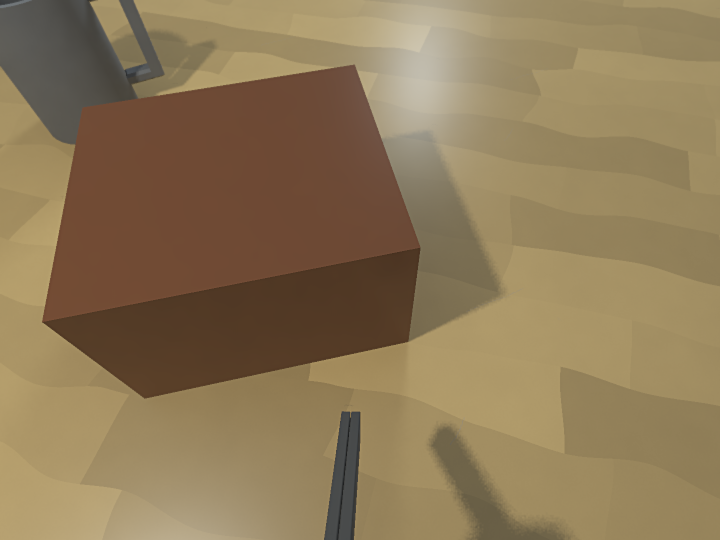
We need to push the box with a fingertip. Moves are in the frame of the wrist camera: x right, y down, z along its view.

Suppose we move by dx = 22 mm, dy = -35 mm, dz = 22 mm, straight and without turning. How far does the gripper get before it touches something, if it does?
All the way
